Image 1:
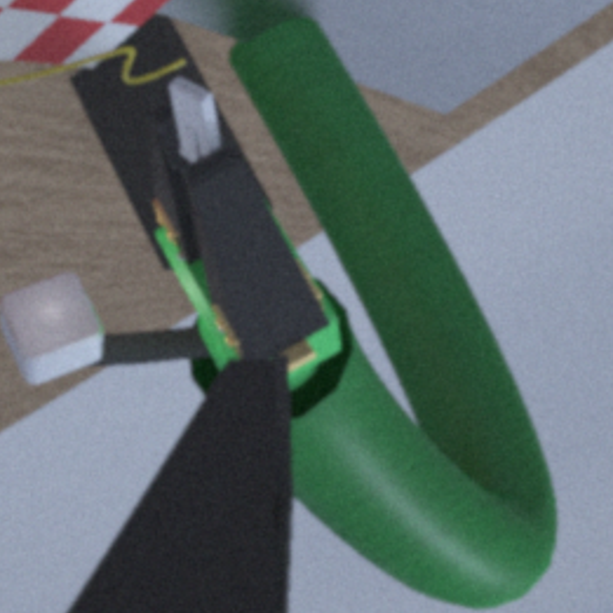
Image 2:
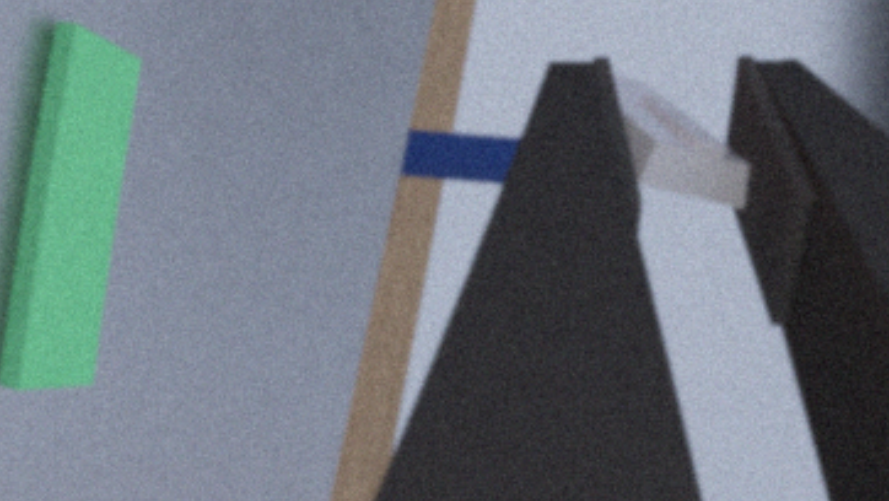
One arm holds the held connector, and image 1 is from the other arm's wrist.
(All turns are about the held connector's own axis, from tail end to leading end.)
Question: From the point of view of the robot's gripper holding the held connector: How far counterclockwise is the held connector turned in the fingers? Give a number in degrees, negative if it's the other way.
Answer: -21
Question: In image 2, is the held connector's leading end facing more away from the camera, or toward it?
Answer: Away
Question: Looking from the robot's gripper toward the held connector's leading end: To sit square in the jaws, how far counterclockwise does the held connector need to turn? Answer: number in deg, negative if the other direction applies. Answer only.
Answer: 21
